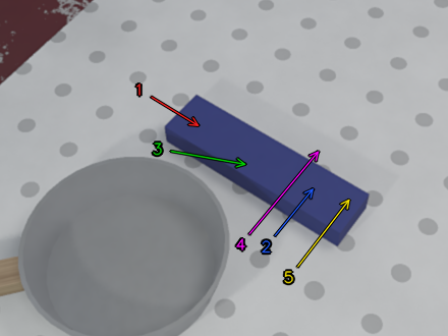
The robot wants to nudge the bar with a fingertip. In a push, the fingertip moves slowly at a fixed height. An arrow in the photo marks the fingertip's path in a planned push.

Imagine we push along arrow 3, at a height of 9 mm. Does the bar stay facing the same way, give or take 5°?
No
